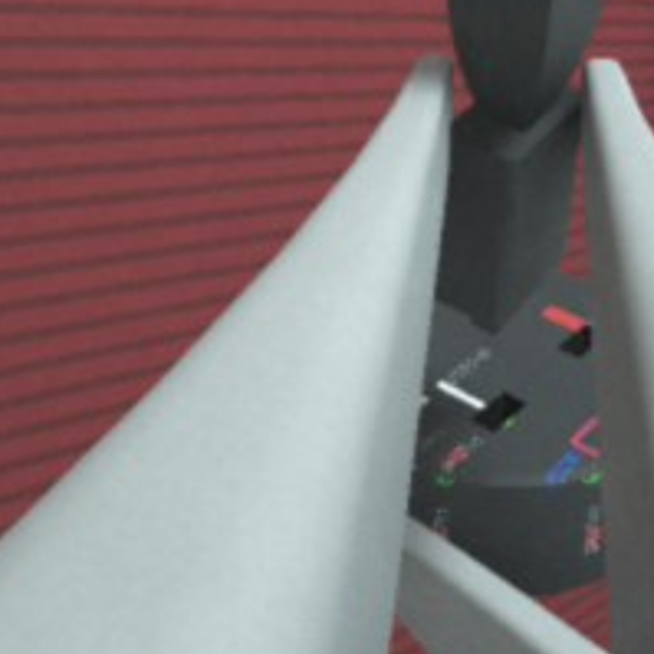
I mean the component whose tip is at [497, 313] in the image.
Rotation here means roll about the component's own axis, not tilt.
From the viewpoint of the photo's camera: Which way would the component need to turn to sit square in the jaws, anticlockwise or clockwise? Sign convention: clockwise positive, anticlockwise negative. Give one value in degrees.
-30

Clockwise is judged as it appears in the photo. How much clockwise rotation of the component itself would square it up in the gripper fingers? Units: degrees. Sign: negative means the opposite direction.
-30

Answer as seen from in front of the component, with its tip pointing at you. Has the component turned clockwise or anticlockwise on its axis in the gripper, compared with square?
Anticlockwise
